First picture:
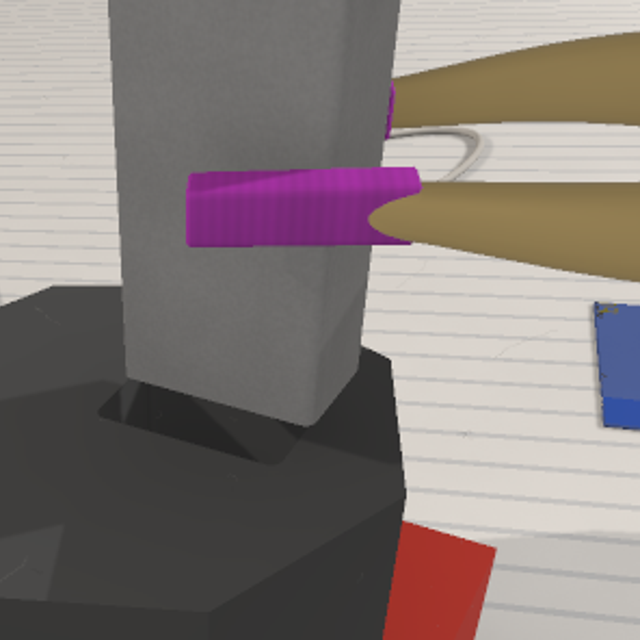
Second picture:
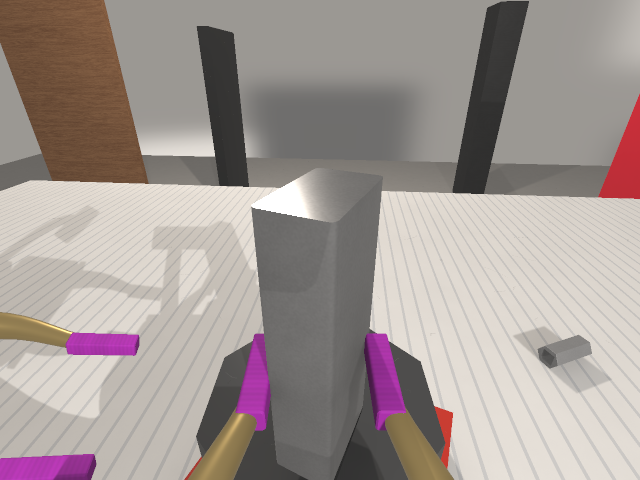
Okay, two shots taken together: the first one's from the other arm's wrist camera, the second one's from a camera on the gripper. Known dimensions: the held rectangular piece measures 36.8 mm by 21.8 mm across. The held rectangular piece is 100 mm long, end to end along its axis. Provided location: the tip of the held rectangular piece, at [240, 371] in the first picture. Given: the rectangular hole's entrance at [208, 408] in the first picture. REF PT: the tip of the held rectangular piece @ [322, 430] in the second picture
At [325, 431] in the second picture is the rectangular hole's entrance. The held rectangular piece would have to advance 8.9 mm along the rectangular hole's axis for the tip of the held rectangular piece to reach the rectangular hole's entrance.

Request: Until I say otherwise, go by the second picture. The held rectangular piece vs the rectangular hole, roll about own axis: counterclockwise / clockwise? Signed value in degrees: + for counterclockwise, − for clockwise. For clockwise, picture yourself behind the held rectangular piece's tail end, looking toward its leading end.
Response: -1

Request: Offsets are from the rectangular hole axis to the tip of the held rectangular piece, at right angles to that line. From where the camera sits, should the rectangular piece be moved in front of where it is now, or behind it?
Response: behind

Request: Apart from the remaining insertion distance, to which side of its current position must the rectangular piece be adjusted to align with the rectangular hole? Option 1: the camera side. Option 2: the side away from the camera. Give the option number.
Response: 2

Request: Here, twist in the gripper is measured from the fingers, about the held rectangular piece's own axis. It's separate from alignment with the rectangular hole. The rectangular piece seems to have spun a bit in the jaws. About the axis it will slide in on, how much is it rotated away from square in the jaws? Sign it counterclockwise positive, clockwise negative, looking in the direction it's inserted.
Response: -25°

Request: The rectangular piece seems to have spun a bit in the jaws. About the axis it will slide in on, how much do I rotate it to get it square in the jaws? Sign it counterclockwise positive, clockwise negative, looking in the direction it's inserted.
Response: 25°

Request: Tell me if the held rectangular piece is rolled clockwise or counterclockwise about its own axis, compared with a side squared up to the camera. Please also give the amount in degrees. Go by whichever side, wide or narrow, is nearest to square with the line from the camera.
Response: 24° clockwise
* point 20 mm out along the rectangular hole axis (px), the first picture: [209, 313]
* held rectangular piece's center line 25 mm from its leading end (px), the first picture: [244, 241]
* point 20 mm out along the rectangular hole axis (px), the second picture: [325, 399]
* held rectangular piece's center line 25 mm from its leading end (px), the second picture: [323, 387]
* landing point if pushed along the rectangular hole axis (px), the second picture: [322, 444]
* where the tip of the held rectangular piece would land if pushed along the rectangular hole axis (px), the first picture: [238, 412]

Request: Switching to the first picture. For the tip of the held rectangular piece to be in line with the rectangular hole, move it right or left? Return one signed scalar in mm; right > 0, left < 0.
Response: -5.6

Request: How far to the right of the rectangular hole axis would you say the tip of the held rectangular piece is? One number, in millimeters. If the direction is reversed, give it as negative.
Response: 5.6

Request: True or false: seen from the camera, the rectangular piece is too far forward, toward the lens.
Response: True
